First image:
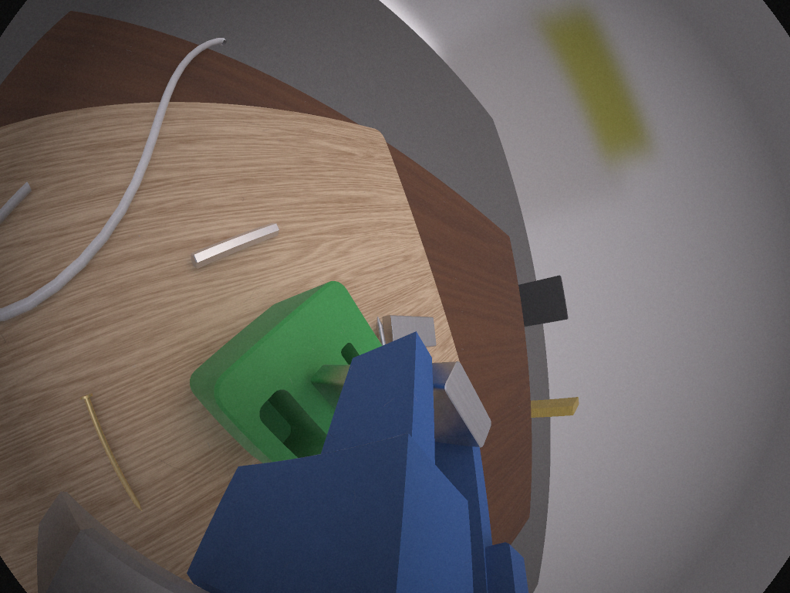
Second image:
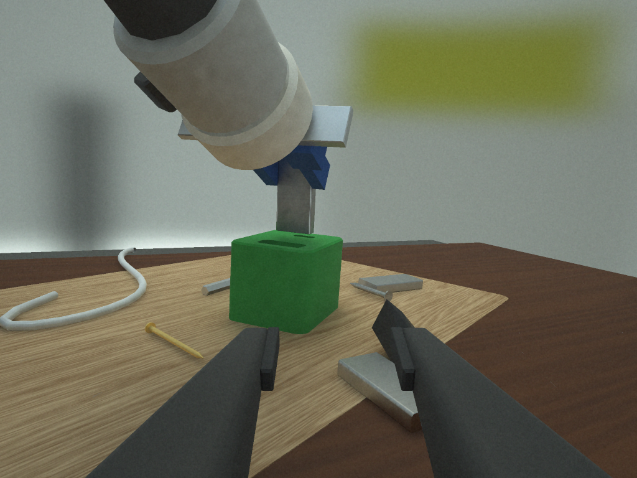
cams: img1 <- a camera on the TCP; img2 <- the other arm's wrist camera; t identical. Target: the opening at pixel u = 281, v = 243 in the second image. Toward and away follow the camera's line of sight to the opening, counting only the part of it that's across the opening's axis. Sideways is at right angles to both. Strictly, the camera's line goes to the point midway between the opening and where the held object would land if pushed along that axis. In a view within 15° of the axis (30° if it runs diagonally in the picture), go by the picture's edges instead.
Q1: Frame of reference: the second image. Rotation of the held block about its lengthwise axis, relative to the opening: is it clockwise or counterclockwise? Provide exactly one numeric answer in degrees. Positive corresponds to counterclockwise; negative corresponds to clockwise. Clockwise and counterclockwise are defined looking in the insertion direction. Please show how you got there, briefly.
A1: Across its tip, its midline runs from (278, 229) to (312, 233)
Matched to the opening, that would run from (278, 229) to (311, 233)
So it's rolled about 1° counterclockwise
=> 1

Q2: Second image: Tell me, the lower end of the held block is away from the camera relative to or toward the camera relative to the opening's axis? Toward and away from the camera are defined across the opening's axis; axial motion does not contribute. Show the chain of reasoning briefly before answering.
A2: The second image: tip at (294, 231), opening at (281, 243)
The first image: tip at (337, 396), opening at (296, 429)
Let g be the gap along the axis, d the offset away from the second image's camera, and s the offset to the right in the second image
s ≈ 8.8 mm
In the second image it looks 9.2 mm out along the axis: 0.98 g + 0.17 d = 9.2
In the first image it looks -17.3 mm across the axis (down is positive): -1.0 d + 0.03 s = -17.3
Solving: g = 6.3 mm, d = 17.6 mm
=> away

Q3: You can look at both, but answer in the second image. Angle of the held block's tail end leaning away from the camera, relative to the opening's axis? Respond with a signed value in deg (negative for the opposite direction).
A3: -2

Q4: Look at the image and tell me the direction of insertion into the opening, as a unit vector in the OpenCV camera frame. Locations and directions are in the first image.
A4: [-0.75, 0.19, 0.64]

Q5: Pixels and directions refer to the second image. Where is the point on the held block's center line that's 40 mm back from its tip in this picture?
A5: (297, 175)

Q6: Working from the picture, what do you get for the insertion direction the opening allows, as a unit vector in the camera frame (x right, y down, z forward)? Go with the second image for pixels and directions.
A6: [-0.06, 0.99, 0.16]

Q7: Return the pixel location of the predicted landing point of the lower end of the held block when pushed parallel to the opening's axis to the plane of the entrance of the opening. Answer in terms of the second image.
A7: (294, 240)

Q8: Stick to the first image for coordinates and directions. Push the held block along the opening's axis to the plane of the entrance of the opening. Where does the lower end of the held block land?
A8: (327, 395)

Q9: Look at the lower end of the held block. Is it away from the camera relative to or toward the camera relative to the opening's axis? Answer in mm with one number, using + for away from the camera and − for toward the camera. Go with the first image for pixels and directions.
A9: 11.5

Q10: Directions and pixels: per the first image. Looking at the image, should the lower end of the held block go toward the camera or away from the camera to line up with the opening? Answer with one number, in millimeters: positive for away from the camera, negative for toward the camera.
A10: -11.5
